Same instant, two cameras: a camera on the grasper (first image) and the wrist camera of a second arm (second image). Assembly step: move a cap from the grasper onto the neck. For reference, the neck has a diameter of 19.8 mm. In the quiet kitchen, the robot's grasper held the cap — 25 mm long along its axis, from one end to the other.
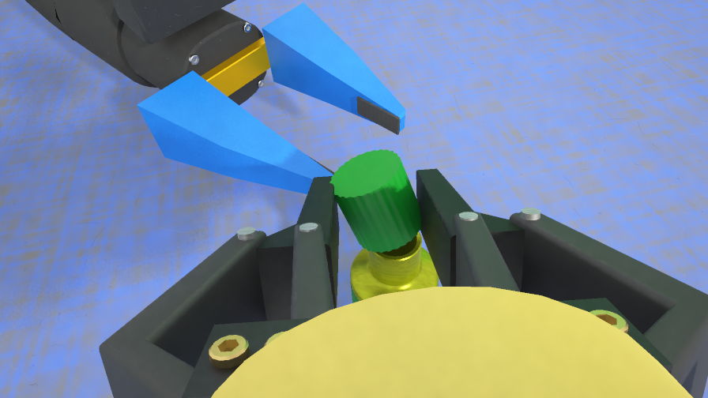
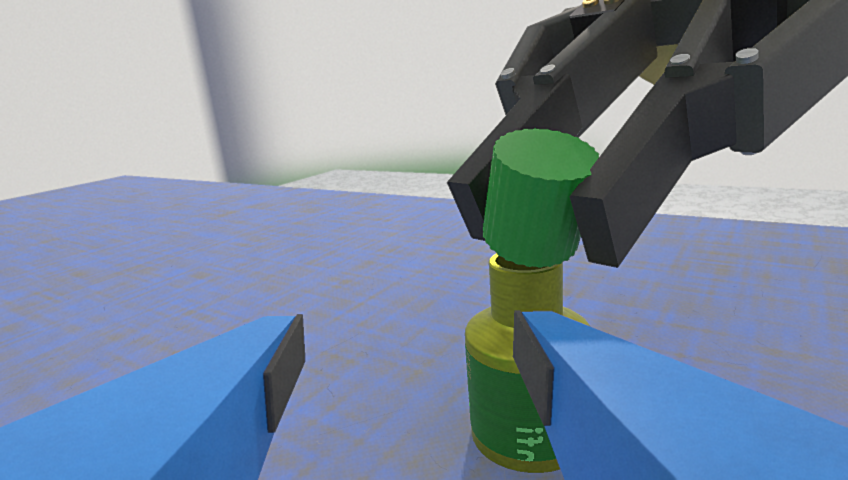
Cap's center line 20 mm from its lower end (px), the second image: [543, 170]
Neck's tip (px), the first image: [394, 238]
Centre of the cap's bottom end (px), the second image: [530, 236]
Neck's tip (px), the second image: [525, 259]
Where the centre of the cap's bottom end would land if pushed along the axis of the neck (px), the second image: [530, 260]
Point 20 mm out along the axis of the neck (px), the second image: [523, 187]
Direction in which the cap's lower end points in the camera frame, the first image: [0.38, 0.75, 0.55]
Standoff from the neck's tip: 6.9 mm
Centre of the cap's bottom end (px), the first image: [389, 226]
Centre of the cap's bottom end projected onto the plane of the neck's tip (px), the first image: [389, 238]
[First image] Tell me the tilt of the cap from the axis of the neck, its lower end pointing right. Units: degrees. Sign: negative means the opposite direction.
20
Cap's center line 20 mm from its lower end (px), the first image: [369, 183]
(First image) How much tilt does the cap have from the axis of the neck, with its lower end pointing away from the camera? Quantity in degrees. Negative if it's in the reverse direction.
-8
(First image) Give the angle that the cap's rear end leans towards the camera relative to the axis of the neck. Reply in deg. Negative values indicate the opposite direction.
-8
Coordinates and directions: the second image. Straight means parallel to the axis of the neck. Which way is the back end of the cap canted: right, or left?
It's canted right.
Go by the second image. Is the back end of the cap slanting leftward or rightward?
It slants rightward.
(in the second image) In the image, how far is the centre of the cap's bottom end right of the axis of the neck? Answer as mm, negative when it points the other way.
1.5
